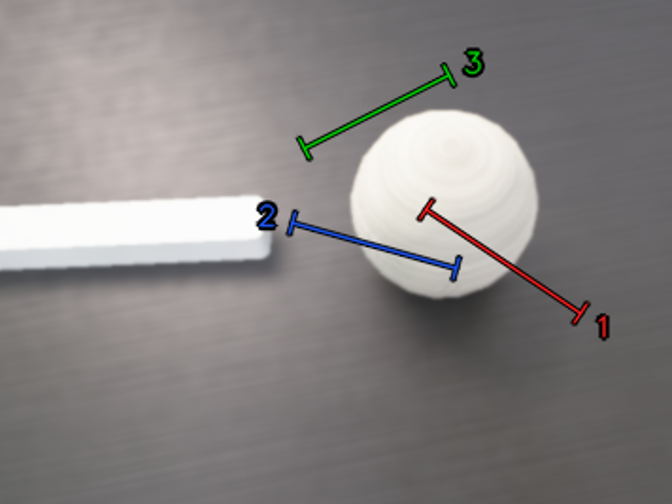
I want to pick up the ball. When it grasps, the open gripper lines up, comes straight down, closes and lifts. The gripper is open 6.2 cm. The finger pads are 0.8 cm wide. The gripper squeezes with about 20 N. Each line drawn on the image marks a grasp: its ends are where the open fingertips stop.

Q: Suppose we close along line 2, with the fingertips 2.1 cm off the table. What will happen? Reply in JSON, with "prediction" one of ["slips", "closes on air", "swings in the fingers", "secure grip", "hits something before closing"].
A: {"prediction": "hits something before closing"}
